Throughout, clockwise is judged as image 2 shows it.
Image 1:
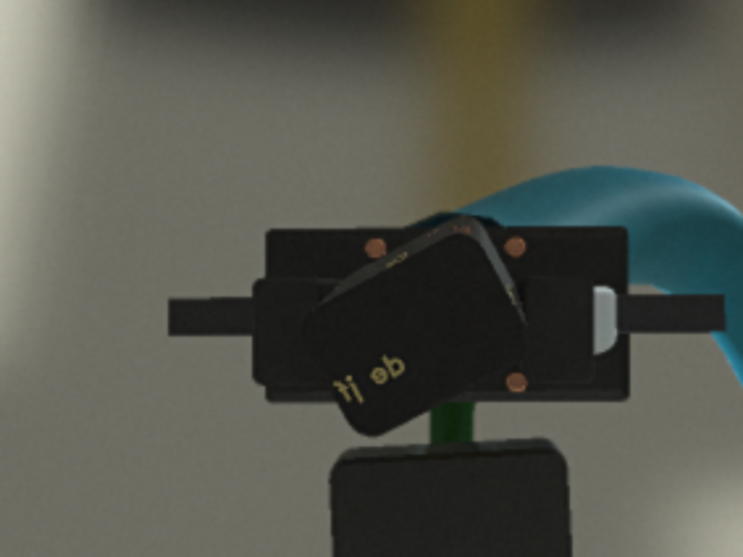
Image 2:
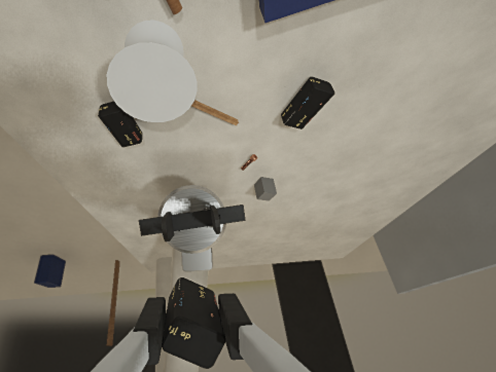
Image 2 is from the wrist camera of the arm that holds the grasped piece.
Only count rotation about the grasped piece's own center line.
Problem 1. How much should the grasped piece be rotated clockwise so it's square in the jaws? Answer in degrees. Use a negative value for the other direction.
-28
